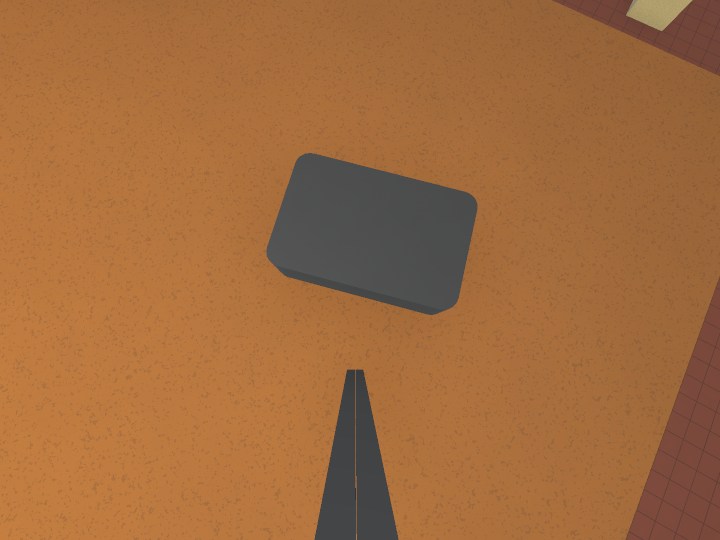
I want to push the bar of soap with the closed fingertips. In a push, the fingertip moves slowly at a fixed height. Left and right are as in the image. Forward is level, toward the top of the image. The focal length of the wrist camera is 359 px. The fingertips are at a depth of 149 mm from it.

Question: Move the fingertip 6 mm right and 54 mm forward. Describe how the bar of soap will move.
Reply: It slides along with almost no turn.
